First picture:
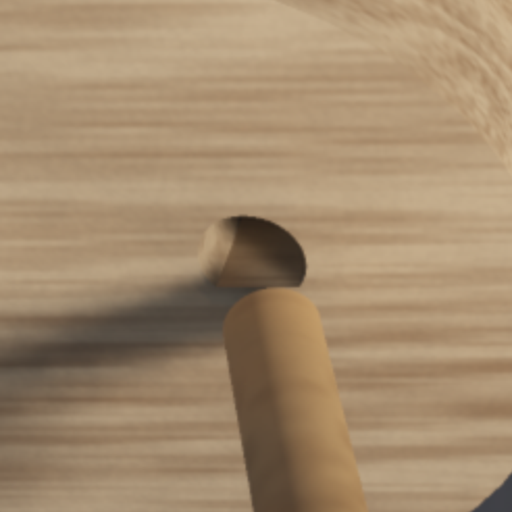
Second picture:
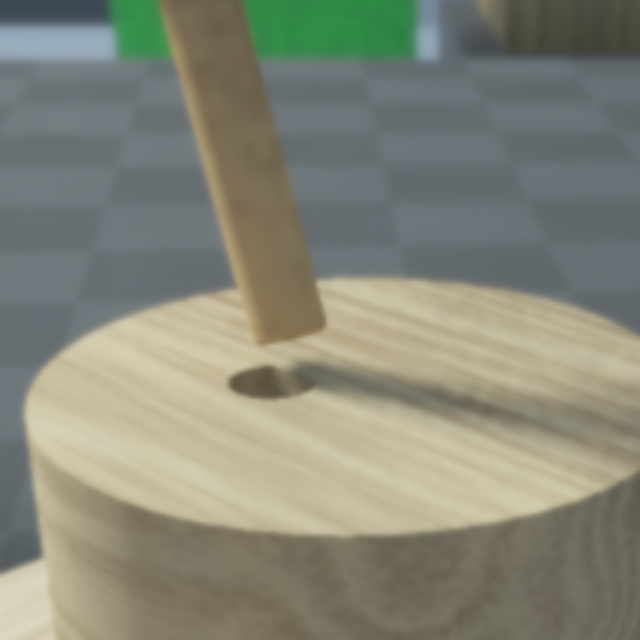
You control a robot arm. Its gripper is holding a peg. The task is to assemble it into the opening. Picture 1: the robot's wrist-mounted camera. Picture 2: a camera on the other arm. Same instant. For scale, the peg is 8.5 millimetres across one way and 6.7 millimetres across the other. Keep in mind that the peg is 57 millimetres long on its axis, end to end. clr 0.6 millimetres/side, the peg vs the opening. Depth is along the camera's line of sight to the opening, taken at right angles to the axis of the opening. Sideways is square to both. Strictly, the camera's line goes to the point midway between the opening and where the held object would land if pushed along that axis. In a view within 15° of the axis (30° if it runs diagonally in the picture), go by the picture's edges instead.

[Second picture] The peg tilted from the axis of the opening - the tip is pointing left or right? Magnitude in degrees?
Right, 12°

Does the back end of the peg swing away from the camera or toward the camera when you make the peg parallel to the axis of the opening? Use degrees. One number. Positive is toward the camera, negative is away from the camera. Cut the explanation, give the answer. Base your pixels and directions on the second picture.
14

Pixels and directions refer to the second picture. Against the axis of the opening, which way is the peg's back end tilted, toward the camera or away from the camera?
Away

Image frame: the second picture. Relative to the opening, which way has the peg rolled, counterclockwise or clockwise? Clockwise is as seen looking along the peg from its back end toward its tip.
Clockwise

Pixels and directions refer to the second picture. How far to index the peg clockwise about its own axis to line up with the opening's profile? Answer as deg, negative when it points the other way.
-3

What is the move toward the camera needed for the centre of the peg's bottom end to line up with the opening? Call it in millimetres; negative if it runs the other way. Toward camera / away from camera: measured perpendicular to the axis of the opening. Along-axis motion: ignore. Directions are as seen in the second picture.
4

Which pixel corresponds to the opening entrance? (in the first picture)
(252, 260)

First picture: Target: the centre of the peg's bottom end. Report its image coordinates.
(271, 324)

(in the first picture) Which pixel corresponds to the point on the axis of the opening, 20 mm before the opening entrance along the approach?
(198, 410)

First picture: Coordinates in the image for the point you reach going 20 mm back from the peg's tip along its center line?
(302, 471)

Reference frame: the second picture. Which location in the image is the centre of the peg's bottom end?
(292, 335)

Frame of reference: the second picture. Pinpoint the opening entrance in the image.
(273, 381)

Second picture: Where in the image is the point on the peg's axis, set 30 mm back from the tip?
(216, 53)

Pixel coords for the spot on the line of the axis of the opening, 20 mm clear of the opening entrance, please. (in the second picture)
(262, 198)

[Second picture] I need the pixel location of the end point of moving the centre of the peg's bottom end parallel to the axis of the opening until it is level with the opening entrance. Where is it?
(294, 366)

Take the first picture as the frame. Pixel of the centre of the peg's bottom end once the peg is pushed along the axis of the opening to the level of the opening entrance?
(279, 299)
